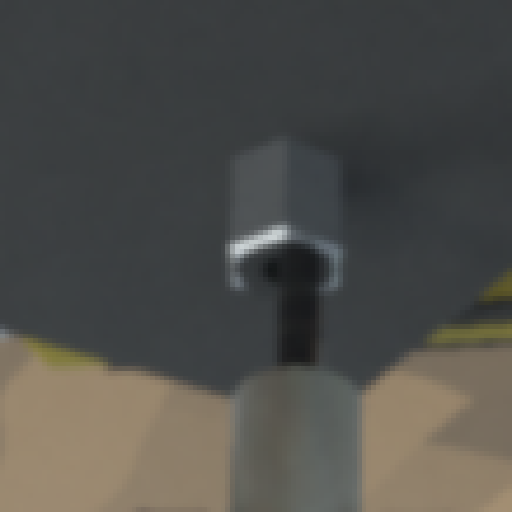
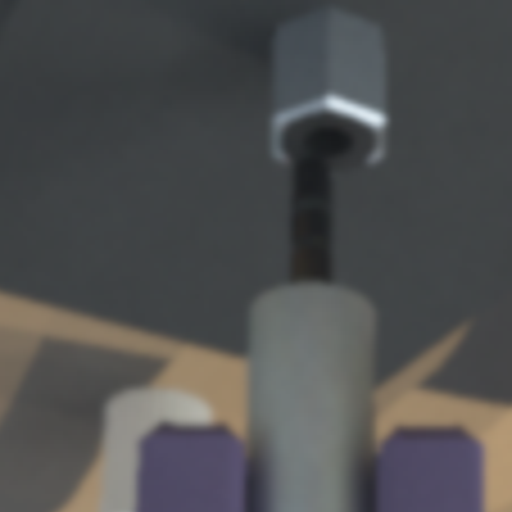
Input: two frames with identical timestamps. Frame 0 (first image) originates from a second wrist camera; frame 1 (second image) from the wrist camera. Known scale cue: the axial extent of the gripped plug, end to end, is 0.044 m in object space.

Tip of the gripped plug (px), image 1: [301, 249]
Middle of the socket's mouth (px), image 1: [285, 270]
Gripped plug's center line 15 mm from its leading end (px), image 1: [297, 413]
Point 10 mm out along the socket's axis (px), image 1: [283, 376]
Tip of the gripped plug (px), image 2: [312, 166]
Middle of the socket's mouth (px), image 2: [328, 141]
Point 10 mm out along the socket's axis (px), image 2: [327, 248]
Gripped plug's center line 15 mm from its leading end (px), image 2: [311, 326]
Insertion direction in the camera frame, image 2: [0.01, -0.94, 0.34]
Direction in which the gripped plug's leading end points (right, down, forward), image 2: [0.00, -0.95, 0.33]
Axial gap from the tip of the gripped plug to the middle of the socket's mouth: 0.2 mm
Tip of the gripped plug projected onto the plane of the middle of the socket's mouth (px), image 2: [312, 164]
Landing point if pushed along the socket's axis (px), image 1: [301, 248]
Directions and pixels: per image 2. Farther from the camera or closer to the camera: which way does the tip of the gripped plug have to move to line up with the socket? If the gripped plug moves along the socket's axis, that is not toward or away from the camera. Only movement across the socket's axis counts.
Closer
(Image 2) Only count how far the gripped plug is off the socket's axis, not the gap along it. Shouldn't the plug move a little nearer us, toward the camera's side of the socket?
Yes
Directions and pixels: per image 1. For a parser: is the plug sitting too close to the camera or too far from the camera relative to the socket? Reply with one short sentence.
It is too close to the camera.
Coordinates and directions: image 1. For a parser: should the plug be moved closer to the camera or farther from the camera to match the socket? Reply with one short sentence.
It should be moved farther from the camera.
